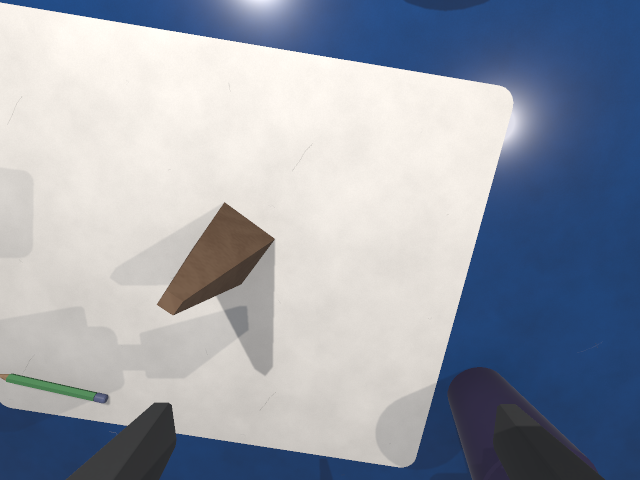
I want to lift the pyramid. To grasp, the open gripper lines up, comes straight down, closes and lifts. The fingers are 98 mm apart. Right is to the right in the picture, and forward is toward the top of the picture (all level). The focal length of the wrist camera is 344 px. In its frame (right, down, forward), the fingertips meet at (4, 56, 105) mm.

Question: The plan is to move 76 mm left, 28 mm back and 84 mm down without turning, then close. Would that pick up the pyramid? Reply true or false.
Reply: false
